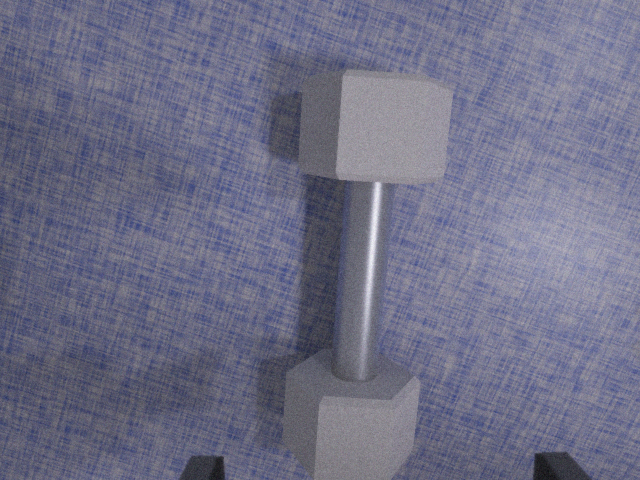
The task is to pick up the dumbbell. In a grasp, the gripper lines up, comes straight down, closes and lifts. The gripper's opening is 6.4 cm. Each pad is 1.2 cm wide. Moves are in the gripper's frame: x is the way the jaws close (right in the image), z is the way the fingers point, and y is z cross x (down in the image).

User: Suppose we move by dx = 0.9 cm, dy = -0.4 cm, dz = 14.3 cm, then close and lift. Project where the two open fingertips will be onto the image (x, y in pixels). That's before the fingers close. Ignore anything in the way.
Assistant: [300, 278] and [431, 276]

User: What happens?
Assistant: It slips out of the fingers as they lift.

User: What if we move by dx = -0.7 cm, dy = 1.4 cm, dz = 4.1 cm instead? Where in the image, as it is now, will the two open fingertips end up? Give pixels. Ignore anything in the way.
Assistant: [230, 431] and [447, 428]

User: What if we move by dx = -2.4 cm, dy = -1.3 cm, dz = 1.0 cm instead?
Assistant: [122, 400] and [407, 397]
